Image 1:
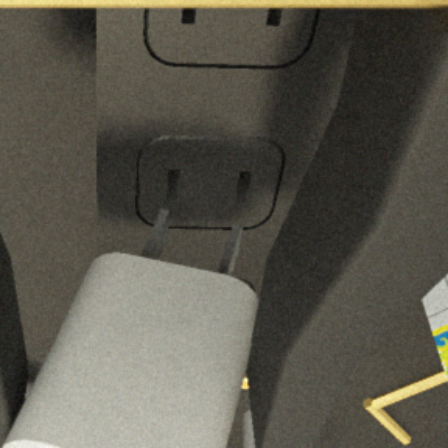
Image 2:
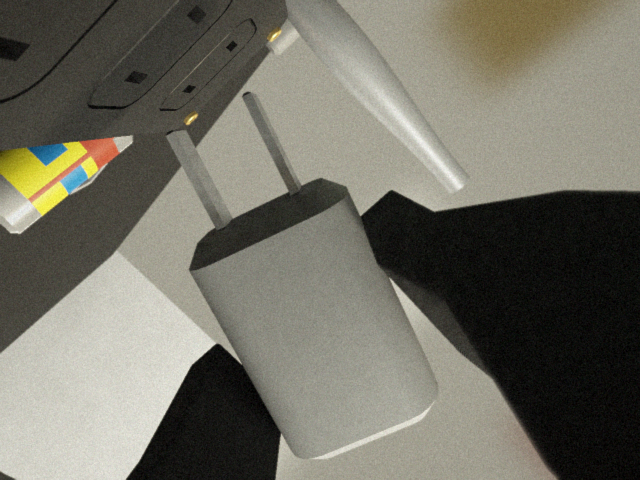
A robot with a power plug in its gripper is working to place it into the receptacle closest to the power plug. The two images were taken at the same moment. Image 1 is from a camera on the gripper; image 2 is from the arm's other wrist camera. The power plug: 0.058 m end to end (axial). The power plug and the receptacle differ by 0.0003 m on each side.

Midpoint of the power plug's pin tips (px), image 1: (200, 229)
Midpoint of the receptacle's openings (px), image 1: (208, 185)
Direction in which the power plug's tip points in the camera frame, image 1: [0.29, -0.74, 0.60]
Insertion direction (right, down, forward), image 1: [0.00, -0.79, 0.61]
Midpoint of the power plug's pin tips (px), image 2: (211, 112)
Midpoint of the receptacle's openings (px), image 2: (166, 46)
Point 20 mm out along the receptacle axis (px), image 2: (262, 149)
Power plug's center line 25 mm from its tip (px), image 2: (285, 255)
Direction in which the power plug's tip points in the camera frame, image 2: [-0.43, -0.88, -0.22]
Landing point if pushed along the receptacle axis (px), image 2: (159, 56)
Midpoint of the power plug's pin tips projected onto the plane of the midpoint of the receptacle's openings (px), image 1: (196, 189)

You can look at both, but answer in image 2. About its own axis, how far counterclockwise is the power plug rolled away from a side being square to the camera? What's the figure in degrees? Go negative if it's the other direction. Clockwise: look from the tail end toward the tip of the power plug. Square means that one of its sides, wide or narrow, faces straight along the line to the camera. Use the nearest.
11

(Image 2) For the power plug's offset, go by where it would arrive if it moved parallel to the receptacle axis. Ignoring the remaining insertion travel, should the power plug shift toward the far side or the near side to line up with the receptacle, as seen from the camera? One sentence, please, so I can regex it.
It should shift toward the near side.

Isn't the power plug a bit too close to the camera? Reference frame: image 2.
No

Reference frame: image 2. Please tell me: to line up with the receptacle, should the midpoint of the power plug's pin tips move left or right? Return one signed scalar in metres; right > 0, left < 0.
0.0018

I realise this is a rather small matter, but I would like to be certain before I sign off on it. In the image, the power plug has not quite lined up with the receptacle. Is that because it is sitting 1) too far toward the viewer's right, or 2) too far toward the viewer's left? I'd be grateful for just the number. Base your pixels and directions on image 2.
2

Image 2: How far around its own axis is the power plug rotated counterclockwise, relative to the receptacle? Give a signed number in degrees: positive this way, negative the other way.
2

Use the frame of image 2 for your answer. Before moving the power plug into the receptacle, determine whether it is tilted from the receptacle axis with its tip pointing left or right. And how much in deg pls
17° right
